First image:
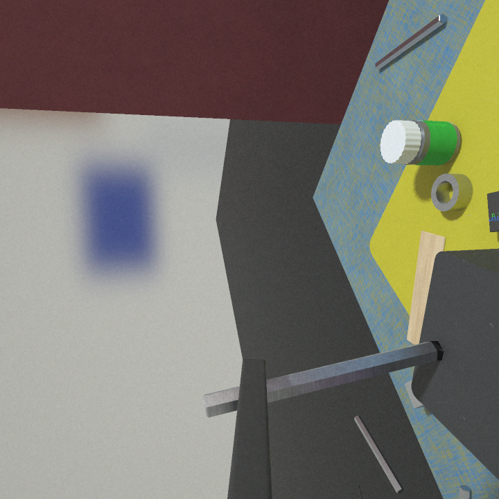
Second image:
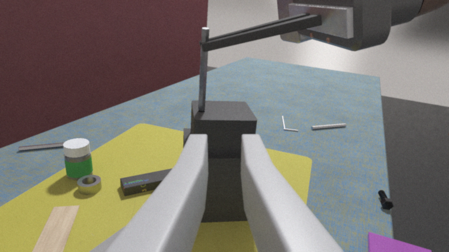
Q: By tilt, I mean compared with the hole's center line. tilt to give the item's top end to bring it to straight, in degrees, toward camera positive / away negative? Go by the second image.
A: -7°
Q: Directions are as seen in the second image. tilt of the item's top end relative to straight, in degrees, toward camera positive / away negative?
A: +7°
